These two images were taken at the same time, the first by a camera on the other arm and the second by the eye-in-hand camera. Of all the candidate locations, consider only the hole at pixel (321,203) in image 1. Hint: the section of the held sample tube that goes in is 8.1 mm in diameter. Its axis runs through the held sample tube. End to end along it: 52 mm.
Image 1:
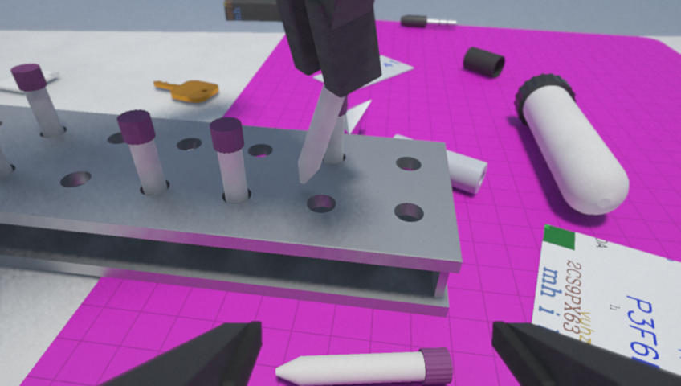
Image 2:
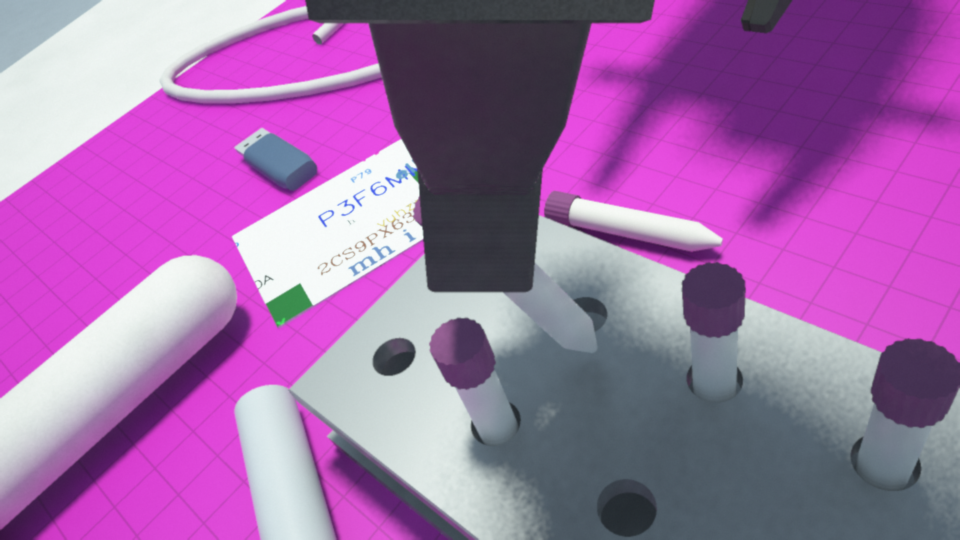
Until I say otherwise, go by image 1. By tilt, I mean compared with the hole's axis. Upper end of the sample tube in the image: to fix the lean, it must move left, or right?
left
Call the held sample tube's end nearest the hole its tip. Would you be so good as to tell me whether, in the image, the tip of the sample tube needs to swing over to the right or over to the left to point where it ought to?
It needs to swing 18.8° over to the right.
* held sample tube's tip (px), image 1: [302, 182]
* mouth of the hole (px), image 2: [583, 315]
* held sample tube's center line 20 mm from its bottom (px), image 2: [541, 298]
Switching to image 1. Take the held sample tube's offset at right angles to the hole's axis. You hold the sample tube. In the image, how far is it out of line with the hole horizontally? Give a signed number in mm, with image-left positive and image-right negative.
+6.7 mm
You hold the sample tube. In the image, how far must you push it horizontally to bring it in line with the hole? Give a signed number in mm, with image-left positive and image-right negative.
-6.7 mm
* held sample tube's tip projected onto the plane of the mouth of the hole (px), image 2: [595, 356]
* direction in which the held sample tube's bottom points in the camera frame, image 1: [-0.33, 0.85, 0.40]
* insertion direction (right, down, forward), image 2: [0.25, 0.65, 0.72]
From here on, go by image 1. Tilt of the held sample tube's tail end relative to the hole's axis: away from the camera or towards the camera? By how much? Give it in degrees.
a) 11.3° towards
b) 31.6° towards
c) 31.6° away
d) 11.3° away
d
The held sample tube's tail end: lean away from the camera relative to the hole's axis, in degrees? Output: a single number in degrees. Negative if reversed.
11.3
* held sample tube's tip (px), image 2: [593, 348]
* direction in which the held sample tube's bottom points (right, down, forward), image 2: [0.59, 0.54, 0.60]
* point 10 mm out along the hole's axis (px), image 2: [576, 287]
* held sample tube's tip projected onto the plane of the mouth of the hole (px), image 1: [302, 188]
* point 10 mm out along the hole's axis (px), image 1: [321, 180]
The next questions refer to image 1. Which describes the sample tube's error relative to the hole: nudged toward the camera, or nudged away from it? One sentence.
It's nudged away from the camera.
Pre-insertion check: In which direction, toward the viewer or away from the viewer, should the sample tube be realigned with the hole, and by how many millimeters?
Toward the viewer, 9.0 mm
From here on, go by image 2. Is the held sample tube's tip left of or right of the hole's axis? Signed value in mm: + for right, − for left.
0.4
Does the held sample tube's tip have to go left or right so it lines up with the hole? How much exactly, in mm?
left, 0.4 mm
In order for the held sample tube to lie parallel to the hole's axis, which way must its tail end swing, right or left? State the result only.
right
